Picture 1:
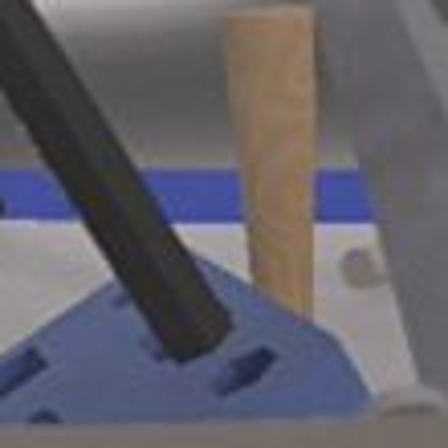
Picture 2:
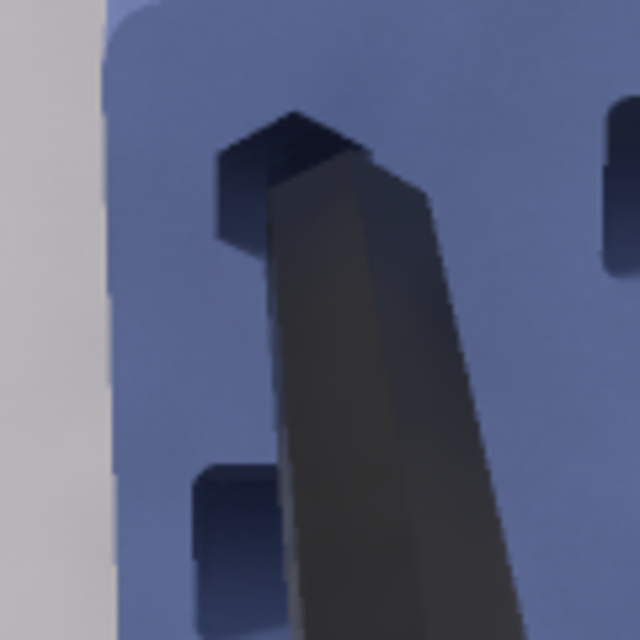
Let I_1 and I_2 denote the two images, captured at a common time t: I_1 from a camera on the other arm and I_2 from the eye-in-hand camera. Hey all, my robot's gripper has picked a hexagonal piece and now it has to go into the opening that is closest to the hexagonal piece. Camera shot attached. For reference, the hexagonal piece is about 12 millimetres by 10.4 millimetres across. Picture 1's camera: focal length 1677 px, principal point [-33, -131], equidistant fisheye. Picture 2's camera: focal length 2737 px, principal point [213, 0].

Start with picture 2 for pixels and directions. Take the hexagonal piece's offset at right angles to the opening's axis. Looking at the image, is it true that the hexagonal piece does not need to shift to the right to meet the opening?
Yes
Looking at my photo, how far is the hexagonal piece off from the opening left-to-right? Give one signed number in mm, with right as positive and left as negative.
+3 mm
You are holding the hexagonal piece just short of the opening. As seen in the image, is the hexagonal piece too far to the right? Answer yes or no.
Yes
